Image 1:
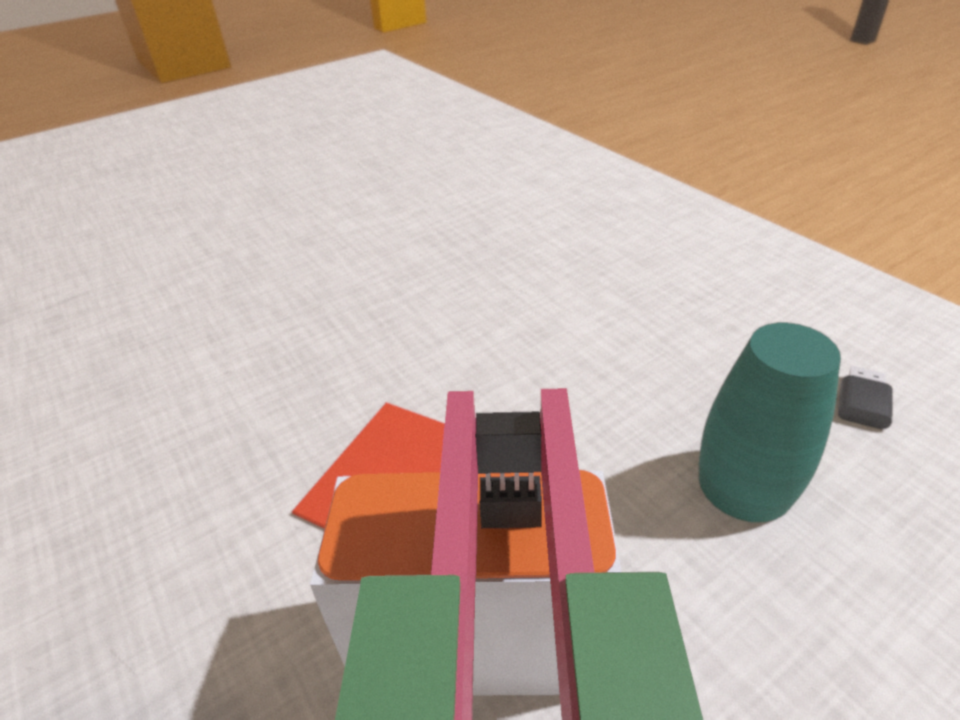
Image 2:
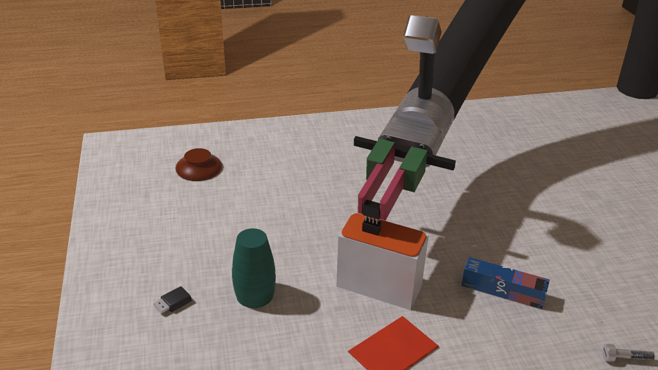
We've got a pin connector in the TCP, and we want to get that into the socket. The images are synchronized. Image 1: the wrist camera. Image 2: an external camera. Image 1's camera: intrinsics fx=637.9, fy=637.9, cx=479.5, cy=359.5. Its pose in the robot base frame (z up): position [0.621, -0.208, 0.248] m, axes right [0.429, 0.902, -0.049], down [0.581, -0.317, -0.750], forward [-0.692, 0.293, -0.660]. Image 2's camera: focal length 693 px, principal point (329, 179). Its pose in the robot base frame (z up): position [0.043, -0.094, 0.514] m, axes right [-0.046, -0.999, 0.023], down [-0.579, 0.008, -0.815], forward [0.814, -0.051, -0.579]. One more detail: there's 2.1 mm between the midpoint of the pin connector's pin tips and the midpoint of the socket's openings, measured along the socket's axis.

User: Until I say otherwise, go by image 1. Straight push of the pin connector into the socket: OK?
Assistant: Yes. It's lined up and straight, so push it straight in.
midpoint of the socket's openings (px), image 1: (510, 488)
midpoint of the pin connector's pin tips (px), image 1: (509, 483)
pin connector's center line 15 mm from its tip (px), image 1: (508, 439)
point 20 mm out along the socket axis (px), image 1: (508, 430)
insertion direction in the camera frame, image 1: [0.05, 0.80, 0.60]
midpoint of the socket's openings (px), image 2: (371, 222)
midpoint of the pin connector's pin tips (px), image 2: (372, 220)
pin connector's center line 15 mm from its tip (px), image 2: (372, 208)
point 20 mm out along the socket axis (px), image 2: (372, 206)
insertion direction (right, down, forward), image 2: [0.01, 0.77, 0.64]
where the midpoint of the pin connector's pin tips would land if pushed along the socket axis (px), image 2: (372, 222)
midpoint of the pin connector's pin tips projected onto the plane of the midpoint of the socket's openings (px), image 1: (509, 488)

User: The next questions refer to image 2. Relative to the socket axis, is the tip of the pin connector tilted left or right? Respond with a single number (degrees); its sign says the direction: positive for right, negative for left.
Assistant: 0
